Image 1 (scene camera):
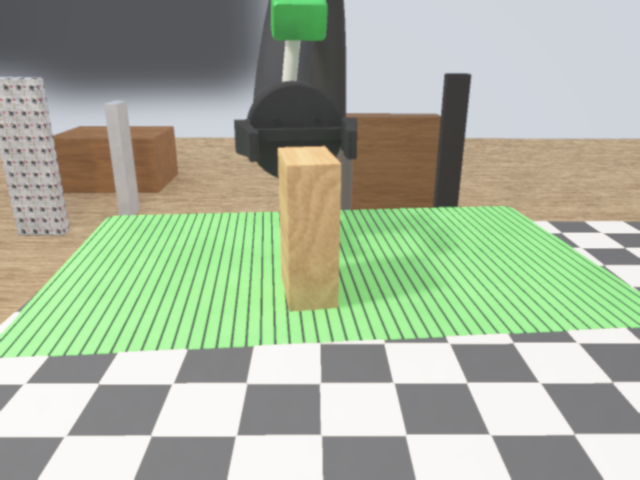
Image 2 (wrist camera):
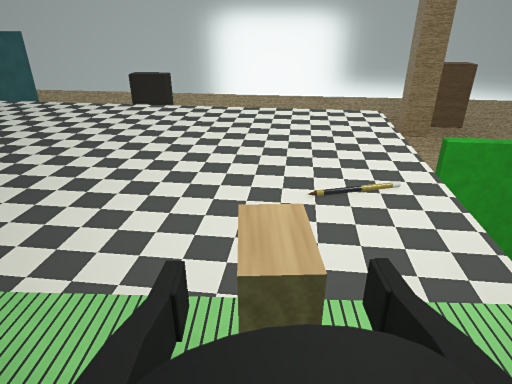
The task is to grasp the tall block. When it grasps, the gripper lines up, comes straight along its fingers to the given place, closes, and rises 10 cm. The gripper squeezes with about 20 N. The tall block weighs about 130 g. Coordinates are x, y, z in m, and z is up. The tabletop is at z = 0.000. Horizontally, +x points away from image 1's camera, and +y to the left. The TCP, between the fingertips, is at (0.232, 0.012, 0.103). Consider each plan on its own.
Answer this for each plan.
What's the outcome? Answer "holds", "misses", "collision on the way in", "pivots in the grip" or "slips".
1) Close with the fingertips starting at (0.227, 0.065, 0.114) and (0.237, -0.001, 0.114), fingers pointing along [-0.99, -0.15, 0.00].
misses
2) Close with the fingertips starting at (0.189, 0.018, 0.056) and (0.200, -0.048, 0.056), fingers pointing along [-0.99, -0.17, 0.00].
collision on the way in
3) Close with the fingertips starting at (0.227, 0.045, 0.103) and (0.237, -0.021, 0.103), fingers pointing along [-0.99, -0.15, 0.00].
misses
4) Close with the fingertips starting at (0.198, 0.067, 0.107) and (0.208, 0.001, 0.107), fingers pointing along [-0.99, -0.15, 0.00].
collision on the way in
